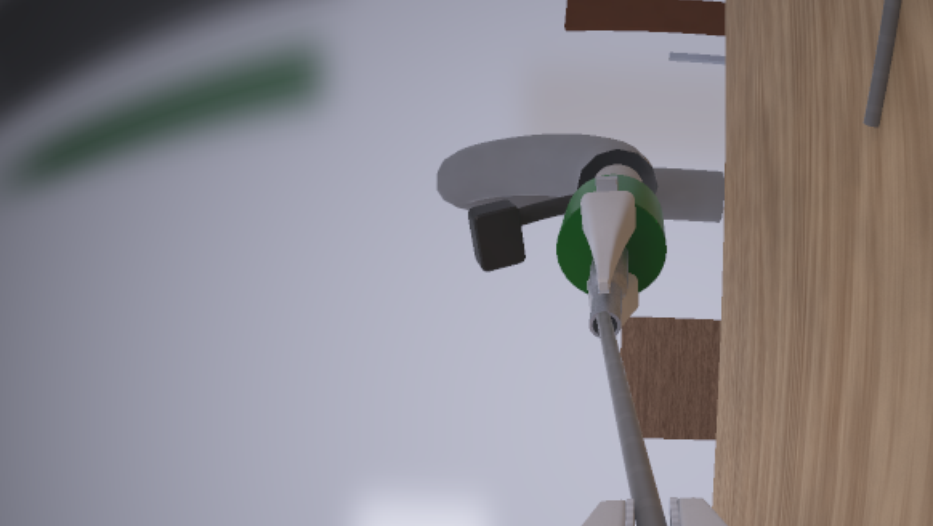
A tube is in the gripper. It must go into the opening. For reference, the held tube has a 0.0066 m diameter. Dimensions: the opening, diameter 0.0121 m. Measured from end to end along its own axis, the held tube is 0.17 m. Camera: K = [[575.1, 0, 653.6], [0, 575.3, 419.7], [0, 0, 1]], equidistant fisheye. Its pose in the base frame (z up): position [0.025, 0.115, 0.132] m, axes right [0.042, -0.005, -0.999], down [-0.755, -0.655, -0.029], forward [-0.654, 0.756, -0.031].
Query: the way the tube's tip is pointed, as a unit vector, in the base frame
[-0.25, 0.96, 0.13]
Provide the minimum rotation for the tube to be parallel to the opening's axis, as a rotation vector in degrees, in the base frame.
[-6, 0, -15]
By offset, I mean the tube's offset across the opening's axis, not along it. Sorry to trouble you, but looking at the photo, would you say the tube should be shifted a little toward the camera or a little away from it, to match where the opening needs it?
away
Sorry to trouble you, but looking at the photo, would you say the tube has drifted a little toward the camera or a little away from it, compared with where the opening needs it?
toward
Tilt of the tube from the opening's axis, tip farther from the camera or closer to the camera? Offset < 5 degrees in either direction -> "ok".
Farther
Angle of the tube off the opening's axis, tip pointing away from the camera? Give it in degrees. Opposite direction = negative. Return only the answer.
+15
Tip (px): (603, 317)
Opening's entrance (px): (605, 325)
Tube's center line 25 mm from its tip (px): (607, 334)
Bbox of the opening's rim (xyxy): [592, 314, 617, 335]
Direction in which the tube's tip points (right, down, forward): [-0.14, -0.44, 0.89]
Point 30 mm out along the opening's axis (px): (602, 361)
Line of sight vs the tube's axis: 17 degrees
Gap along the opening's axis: 5.7 mm
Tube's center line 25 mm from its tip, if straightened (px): (601, 347)
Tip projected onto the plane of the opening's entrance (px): (604, 311)
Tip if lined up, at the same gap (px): (604, 331)
